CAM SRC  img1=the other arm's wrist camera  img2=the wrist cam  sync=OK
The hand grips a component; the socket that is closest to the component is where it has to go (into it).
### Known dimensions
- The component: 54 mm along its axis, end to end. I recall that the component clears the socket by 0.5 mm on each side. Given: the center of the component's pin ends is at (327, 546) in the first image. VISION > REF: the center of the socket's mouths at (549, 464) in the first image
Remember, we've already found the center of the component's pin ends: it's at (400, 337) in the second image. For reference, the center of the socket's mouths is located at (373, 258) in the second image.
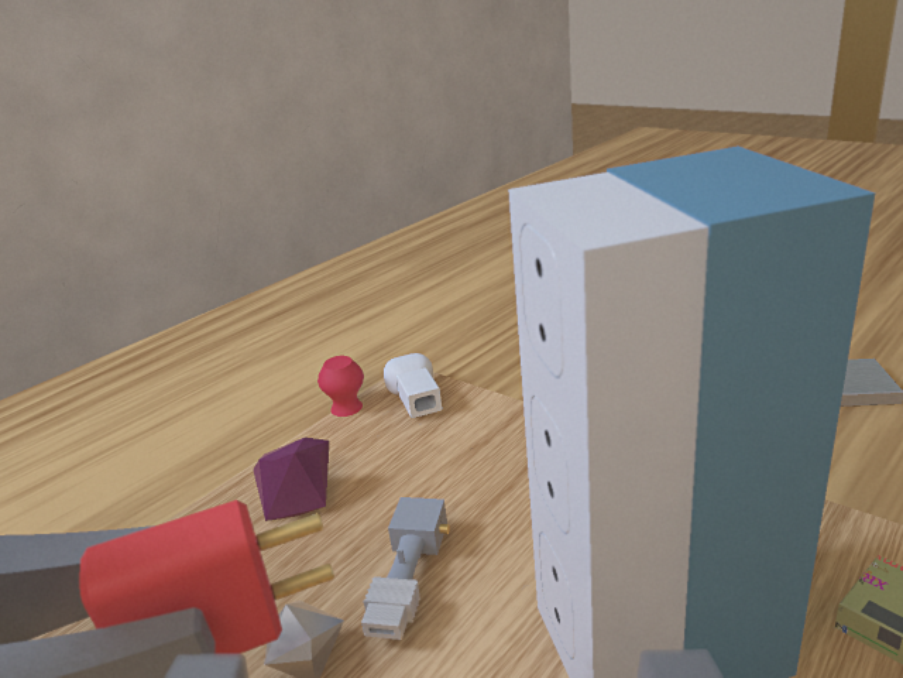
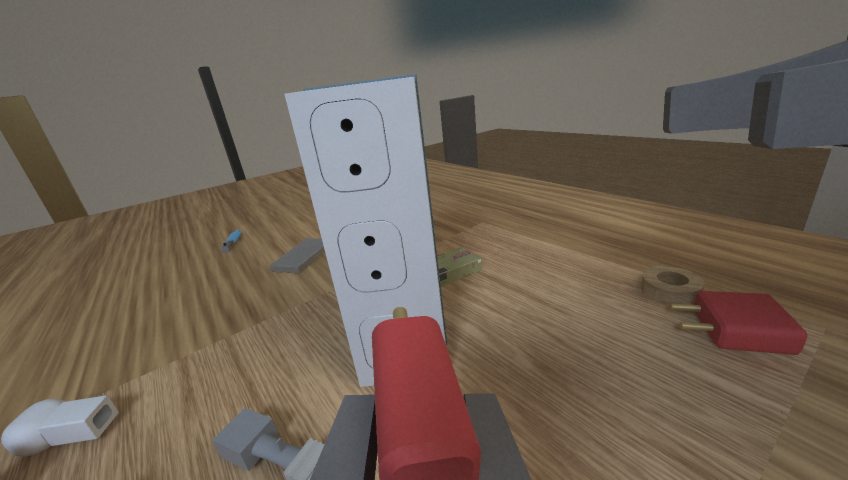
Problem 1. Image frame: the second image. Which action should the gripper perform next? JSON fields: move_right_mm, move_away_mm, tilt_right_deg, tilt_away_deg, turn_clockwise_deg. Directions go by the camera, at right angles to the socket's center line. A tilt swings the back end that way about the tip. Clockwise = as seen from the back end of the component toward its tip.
{"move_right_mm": -15.3, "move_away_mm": 9.7, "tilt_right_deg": -8, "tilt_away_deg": 3, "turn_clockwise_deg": -7}
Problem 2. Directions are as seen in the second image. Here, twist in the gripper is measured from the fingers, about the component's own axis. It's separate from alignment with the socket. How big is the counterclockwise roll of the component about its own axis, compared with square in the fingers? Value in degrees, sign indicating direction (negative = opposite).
0
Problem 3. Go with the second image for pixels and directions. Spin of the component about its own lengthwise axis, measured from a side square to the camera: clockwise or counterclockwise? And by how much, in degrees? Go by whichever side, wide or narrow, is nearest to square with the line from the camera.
Clockwise, 6 degrees
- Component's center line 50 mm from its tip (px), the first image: (125, 618)
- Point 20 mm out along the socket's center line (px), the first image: (485, 479)
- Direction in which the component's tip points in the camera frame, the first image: [0.92, -0.26, 0.29]
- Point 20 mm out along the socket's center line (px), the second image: (367, 279)
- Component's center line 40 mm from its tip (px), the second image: (419, 454)
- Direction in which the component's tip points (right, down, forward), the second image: [-0.16, -0.39, 0.91]
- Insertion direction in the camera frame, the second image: [-0.01, -0.41, 0.91]
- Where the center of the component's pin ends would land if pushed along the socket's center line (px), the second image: (406, 245)
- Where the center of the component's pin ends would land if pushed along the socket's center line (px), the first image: (570, 486)
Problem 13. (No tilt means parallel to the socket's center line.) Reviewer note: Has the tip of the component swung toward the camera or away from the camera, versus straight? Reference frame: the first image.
The tip has swung 7° away from the camera.
